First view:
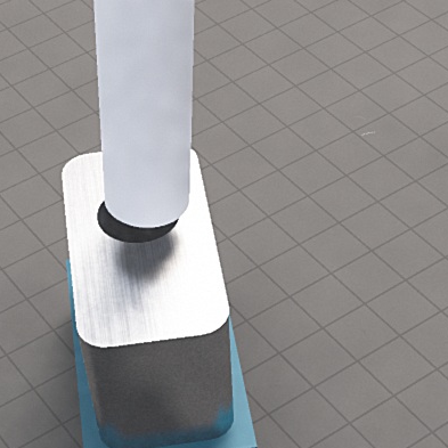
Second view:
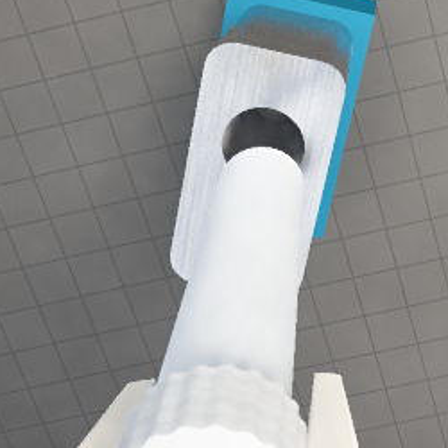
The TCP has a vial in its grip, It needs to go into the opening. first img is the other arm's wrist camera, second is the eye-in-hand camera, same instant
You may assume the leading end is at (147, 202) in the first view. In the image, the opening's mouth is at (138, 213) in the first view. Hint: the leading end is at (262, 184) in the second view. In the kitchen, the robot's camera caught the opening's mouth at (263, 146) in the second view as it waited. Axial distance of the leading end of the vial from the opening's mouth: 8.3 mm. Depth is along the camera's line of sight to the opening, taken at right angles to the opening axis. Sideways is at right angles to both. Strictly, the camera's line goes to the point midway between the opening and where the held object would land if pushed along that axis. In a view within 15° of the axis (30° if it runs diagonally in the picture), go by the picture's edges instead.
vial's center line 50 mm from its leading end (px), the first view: (144, 6)
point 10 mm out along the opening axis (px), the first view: (134, 181)
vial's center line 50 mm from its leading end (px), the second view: (237, 319)
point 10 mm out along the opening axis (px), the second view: (256, 164)
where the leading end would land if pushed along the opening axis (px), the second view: (267, 168)
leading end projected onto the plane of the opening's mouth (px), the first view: (150, 228)

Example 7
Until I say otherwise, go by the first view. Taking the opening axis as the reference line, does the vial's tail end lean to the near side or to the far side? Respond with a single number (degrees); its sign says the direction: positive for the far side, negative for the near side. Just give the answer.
1

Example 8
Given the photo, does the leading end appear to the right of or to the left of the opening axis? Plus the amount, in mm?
right, 2.4 mm

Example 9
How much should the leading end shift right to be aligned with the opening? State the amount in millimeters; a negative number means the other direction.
-2.4

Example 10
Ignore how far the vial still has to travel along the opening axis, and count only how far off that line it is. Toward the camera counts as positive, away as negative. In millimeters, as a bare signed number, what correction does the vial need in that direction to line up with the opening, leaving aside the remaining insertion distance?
-5.6

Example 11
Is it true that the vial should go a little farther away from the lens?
Yes

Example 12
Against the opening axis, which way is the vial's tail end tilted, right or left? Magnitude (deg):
right, 5°

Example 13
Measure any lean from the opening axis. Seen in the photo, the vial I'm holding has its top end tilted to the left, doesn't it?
No

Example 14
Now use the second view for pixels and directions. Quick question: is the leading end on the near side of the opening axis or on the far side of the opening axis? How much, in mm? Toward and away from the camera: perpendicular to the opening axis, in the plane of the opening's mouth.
far side, 5.3 mm

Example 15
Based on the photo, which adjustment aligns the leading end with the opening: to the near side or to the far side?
near side

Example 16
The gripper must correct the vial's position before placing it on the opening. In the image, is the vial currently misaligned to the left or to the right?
To the right

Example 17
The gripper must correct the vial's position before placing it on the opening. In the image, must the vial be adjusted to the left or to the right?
To the left
